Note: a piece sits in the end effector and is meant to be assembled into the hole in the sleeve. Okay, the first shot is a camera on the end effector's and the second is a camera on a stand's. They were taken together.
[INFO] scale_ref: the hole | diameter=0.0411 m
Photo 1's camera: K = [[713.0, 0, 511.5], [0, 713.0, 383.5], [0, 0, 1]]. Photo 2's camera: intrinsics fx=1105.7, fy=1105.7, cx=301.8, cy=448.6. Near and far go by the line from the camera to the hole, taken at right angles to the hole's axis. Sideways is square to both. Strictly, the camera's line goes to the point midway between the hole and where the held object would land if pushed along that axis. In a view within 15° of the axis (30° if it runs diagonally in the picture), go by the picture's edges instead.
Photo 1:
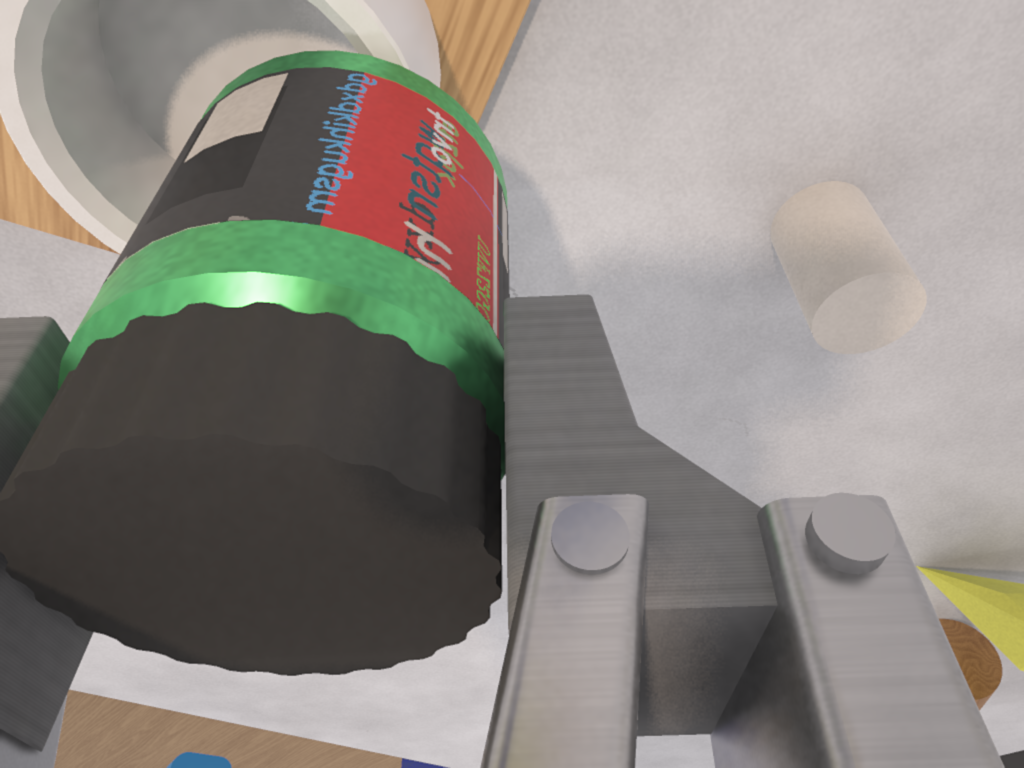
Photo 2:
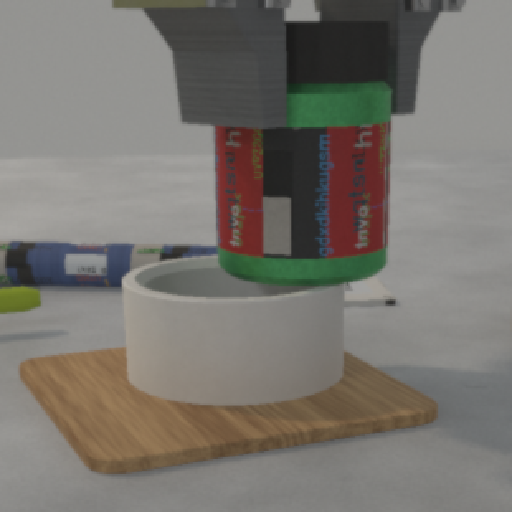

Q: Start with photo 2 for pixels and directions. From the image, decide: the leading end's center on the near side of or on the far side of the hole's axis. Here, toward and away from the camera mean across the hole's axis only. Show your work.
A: Photo 2: leading end at [302, 269], hole at [233, 275]
Photo 1: leading end at [355, 199], hole at [222, 143]
Let g be the gap along the axis, d the offset away from photo 2's camera, and s the offset to the right in photo 2
s ≈ 16.0 mm
In photo 2 it looks 1.2 mm out along the axis: 0.98 g + 0.21 d - 0.01 s = 1.2
In photo 1 it looks -2.5 mm out along the axis: 0.56 g - 0.82 d + 0.13 s = -2.5
Solving: g = 0.2 mm, d = 5.7 mm
Final answer: far side
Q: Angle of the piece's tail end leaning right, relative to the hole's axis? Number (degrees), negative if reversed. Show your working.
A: Leading end at [302, 269]
50 mm back along its center line: [302, 42]
If it were straight, that would be at [302, 42]
The difference has a component of 0.0 px left
At about 4.57 px/mm, that's 0.0 / 4.57 = 0.0 mm
Its tail end leans asin(0.0 / 50) = 0° that way
Final answer: 0
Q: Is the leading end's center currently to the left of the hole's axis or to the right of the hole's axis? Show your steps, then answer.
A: Leading end at [302, 269], hole at [233, 275]
Gap along the axis ≈ 0.1 mm
Pushed straight in, it lands at [302, 270]
Its miss has a component of 69.0 px right
Scale that way ≈ 4.3 px/mm
Offset = 69.0 / 4.3 = 16.0 mm
Final answer: right
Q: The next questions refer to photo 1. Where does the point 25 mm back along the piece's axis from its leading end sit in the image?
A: [324, 329]
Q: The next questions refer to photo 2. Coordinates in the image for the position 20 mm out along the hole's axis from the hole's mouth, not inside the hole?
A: [231, 187]
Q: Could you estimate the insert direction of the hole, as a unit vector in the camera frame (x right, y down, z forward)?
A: [0.00, 0.93, 0.36]
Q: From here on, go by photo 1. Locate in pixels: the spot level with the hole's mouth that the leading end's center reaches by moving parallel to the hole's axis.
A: [356, 198]
